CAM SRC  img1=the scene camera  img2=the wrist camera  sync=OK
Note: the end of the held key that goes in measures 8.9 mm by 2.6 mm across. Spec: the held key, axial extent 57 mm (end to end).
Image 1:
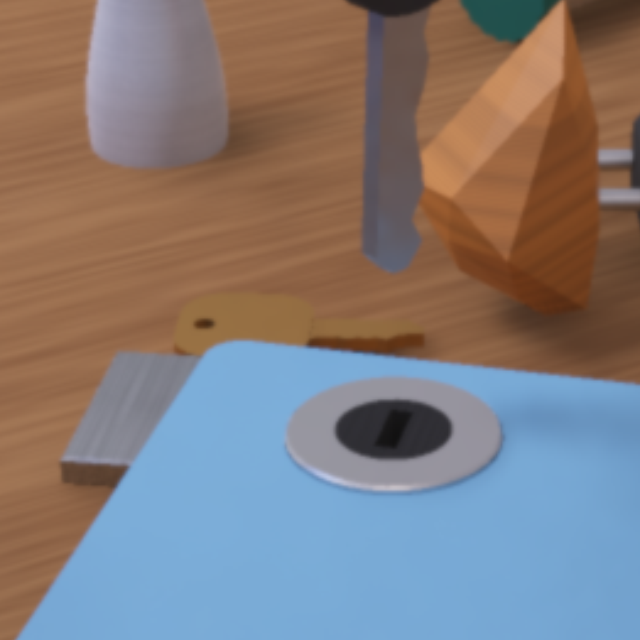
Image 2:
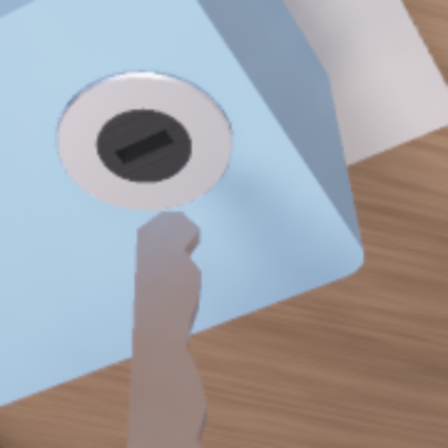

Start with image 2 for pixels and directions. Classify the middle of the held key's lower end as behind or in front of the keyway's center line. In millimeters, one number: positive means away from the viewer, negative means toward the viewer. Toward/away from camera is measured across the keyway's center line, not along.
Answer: -5.0
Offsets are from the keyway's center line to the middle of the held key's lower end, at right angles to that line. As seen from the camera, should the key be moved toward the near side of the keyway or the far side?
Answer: far
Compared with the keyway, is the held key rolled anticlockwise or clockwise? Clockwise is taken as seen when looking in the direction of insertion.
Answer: Clockwise
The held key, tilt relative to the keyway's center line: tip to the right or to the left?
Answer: Left
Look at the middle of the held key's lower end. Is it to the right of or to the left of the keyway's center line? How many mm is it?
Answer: Right, 4.7 mm
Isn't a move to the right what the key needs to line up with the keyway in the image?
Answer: No
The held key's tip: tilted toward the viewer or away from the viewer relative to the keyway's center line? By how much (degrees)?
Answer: Toward, 1°
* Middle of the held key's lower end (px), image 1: [393, 267]
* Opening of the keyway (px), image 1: [393, 429]
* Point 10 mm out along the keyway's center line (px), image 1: [392, 359]
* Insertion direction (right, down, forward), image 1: [0.00, 0.88, 0.47]
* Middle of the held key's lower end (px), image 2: [171, 218]
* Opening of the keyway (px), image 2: [144, 146]
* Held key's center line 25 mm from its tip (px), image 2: [171, 395]
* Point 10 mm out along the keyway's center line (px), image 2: [139, 193]
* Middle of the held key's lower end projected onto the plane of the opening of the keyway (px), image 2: [176, 123]
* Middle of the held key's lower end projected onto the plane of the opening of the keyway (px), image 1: [394, 401]
